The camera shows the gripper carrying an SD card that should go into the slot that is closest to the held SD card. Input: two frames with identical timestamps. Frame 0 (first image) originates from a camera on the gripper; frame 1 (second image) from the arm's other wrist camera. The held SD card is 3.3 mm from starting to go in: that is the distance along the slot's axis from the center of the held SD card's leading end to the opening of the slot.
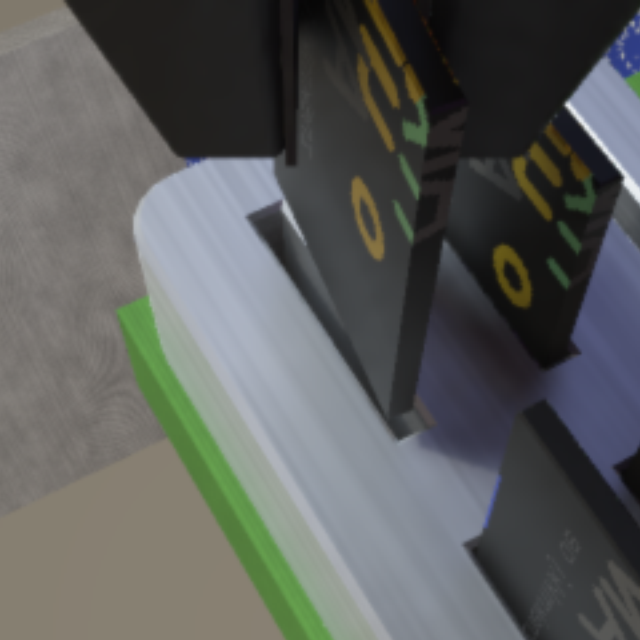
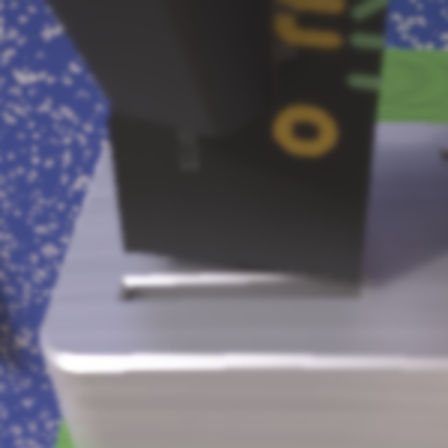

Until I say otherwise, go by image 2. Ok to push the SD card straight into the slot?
No. Tilt the SD card's rear end 4° left, pivoting on its leading end. Roll it 7° counterclockwise, as seen from its rear end. Then push it straight in.
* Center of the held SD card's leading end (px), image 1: (340, 289)
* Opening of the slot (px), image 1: (337, 316)
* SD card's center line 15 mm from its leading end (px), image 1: (346, 158)
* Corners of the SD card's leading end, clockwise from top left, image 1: (273, 175), (297, 167), (412, 411), (387, 420)
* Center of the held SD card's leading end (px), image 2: (241, 259)
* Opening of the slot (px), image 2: (242, 286)
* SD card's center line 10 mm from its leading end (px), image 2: (240, 178)
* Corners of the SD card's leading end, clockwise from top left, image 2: (128, 242), (361, 268), (359, 281), (123, 254)
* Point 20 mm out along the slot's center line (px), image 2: (225, 117)
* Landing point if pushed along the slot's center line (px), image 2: (243, 284)
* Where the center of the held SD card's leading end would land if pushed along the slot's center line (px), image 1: (340, 315)
